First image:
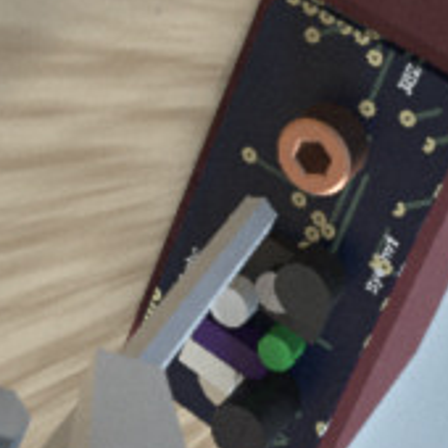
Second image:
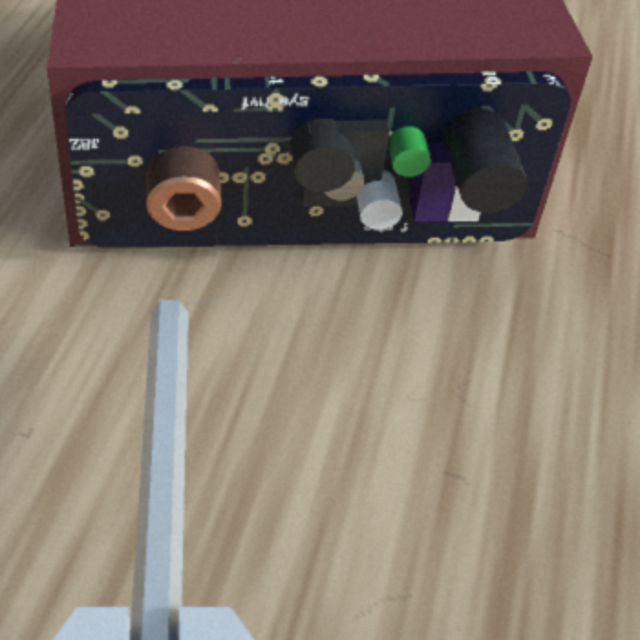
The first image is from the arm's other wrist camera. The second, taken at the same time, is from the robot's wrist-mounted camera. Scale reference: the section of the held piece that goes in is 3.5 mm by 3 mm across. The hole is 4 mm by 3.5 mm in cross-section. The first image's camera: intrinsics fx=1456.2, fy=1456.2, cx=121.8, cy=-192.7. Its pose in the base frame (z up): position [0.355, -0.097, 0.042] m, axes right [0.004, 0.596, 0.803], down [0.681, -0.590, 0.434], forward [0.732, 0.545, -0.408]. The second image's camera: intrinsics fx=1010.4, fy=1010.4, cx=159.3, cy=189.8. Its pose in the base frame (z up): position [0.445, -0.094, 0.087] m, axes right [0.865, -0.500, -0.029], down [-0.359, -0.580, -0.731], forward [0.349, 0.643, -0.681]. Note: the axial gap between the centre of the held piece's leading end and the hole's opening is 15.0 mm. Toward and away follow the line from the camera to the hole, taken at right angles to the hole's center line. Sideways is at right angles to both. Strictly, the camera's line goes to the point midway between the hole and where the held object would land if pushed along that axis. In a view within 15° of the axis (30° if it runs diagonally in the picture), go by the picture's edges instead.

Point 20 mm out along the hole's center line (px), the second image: (187, 359)
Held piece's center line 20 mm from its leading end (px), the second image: (161, 488)
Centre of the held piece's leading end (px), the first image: (258, 212)
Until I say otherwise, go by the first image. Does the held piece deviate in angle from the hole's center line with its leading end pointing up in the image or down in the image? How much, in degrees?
5° up
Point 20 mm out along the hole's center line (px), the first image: (218, 242)
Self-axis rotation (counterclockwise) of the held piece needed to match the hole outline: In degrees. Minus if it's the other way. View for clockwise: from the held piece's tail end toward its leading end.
+2
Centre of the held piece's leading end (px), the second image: (169, 310)
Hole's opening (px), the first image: (311, 158)
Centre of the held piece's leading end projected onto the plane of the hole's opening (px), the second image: (169, 200)
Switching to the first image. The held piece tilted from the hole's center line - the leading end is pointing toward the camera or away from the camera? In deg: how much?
4° away
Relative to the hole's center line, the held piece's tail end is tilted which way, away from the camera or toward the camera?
Toward
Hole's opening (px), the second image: (184, 206)
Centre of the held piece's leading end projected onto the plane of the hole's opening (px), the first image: (325, 151)
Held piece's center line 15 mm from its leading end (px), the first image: (195, 292)
